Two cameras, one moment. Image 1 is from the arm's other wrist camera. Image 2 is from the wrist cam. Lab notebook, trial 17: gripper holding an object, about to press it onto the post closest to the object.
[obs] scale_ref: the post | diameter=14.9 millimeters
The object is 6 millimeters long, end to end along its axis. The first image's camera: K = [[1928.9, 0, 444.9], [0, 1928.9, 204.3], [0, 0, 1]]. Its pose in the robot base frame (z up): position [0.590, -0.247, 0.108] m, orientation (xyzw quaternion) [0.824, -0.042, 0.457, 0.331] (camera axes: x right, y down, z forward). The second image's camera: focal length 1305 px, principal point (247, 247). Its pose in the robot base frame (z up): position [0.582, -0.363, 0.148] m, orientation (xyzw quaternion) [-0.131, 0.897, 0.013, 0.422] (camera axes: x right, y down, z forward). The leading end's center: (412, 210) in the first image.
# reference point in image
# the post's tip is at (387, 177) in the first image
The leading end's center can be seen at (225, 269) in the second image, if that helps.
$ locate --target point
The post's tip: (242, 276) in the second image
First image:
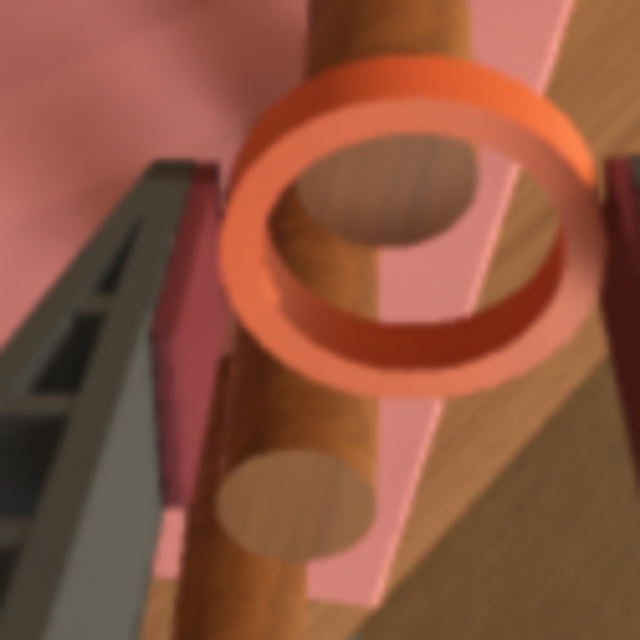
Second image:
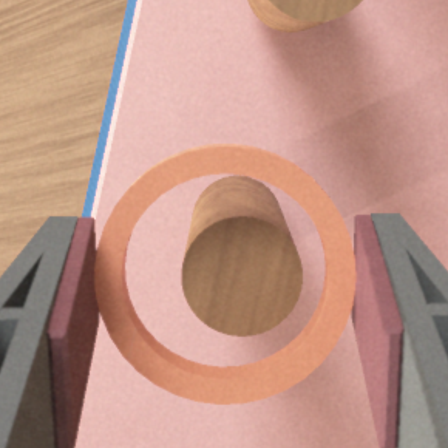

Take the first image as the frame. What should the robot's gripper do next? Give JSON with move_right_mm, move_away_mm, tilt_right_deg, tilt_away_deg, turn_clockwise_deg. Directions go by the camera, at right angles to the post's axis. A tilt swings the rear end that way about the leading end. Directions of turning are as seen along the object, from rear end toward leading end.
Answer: {"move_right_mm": -2.1, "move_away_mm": -1.4, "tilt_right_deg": 0, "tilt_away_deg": 0, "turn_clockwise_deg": 0}
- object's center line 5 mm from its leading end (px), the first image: (413, 249)
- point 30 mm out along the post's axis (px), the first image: (385, 435)
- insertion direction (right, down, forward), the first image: [-0.02, -0.60, 0.80]
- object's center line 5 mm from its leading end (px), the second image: (225, 275)
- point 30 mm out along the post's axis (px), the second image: (246, 326)
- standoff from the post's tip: 3 mm
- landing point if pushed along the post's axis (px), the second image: (225, 265)
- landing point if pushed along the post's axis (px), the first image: (412, 191)
